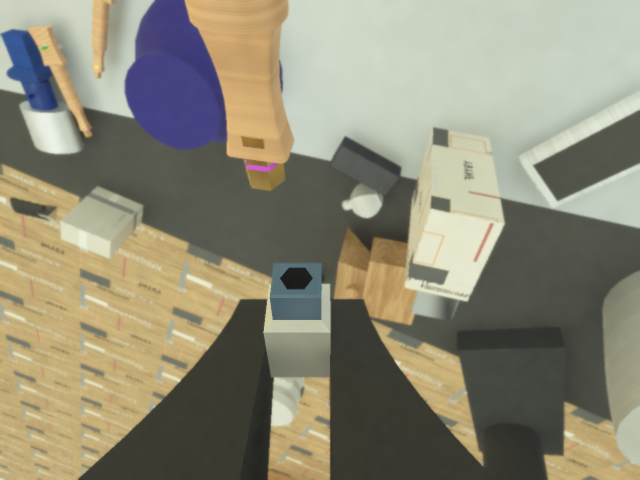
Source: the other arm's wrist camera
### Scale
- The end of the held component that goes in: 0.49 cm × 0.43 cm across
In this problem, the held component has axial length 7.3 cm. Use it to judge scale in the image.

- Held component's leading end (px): [266, 177]
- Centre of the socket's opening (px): [296, 278]
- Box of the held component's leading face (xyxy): [247, 164, 284, 191]
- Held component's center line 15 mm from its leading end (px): [248, 70]
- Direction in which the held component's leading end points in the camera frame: [0.01, 0.59, 0.81]
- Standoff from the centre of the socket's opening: 21 mm
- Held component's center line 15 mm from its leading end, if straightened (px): [252, 57]
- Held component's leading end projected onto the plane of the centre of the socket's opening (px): [278, 284]
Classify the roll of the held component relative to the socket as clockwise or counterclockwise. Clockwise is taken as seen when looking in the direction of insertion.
Clockwise
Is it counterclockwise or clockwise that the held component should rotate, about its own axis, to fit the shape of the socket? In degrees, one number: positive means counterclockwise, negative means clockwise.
11
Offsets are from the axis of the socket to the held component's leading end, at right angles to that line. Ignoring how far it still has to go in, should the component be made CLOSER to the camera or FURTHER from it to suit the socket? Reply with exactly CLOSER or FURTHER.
FURTHER
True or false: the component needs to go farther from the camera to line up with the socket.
True
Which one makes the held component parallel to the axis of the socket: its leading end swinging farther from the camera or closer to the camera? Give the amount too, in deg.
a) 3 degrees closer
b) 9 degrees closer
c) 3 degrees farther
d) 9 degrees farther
b
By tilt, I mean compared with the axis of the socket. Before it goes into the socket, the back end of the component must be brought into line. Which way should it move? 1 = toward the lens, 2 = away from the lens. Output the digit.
2
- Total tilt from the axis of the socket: 9 degrees
